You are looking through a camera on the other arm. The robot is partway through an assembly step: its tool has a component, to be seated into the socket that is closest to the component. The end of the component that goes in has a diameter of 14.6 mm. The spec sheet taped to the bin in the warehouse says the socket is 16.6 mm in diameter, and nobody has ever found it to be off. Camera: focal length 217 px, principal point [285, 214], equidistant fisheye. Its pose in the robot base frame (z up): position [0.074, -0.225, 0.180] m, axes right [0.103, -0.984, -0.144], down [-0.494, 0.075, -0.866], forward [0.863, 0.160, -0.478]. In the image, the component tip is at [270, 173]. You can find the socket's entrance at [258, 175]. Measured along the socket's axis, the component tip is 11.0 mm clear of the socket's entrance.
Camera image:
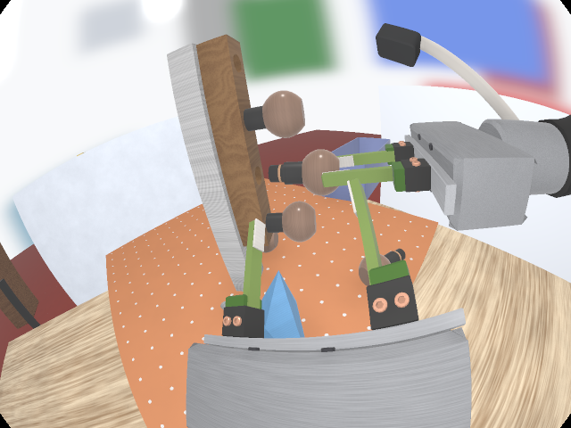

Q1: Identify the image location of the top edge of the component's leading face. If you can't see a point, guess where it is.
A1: [270, 165]
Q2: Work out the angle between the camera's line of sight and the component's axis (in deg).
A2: 73 deg
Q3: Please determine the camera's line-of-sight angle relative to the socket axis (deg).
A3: 72 deg
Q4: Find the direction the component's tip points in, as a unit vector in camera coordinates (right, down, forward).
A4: [-0.97, -0.01, 0.23]
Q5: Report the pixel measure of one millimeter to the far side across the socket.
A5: 0.4
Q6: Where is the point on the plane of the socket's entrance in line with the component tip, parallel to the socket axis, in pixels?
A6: [258, 175]
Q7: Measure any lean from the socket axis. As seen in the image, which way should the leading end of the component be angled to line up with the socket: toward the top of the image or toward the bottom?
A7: bottom
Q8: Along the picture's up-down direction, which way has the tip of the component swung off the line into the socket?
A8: Upward
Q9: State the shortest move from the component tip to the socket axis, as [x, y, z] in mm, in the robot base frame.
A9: [0.0, 0.0, -0.3]
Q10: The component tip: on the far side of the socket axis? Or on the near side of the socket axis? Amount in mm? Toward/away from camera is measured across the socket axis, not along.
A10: Can't tell exactly from this view: somewhere between 8.0 mm to the near side and 4.0 mm to the far side. A closer look or another angle would help.
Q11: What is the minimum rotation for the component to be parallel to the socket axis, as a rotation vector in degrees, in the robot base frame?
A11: [-2, 0, 4]
